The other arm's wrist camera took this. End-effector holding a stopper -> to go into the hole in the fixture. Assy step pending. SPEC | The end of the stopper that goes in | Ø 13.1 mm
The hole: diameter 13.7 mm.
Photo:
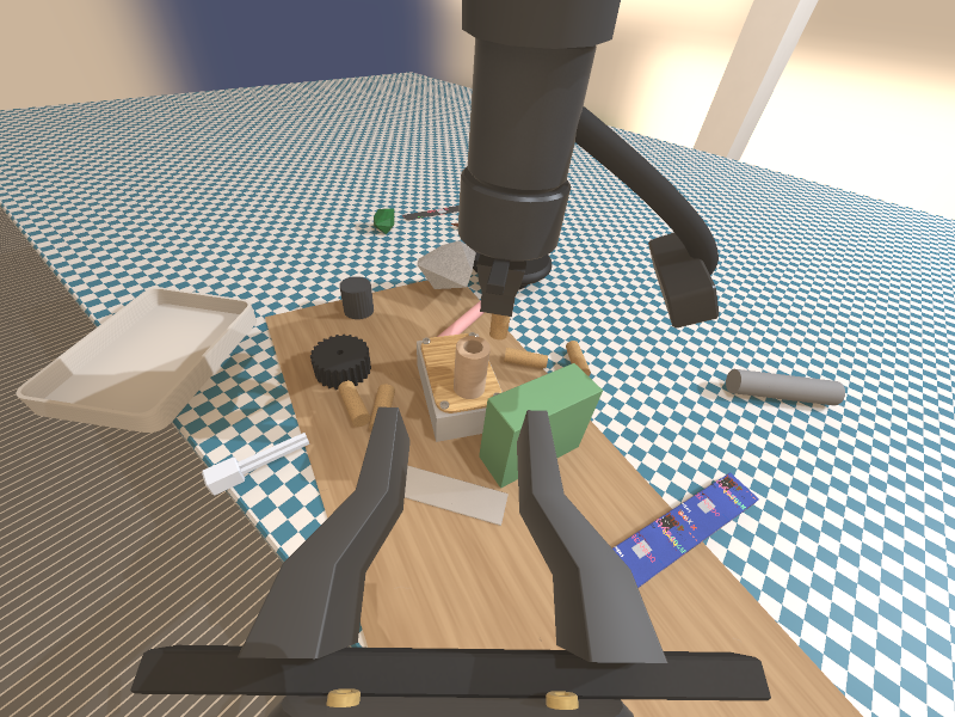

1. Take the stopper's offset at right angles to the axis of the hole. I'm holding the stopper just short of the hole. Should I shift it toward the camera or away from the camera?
I should shift it toward the camera.

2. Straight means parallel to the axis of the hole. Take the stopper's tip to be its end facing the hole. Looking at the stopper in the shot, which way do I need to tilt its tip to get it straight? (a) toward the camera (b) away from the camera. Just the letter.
b

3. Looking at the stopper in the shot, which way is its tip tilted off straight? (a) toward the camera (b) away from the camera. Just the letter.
a

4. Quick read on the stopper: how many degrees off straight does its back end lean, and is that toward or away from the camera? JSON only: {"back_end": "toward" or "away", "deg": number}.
{"back_end": "away", "deg": 8}

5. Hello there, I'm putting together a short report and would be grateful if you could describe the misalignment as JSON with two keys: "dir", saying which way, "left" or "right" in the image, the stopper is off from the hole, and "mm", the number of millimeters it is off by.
{"dir": "right", "mm": 16.2}

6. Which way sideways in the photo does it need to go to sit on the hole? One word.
left

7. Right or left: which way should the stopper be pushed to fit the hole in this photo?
It should be pushed to the left.
